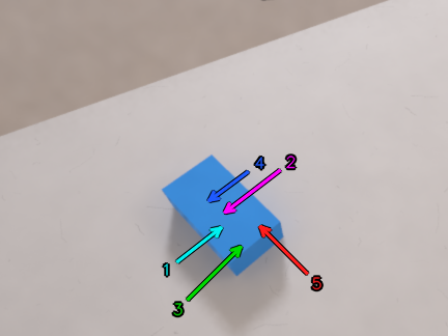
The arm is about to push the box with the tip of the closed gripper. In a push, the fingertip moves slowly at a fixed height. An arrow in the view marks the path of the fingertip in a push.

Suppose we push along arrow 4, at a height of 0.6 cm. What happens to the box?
It slides, and turns counterclockwise by about 35° (seen from above).
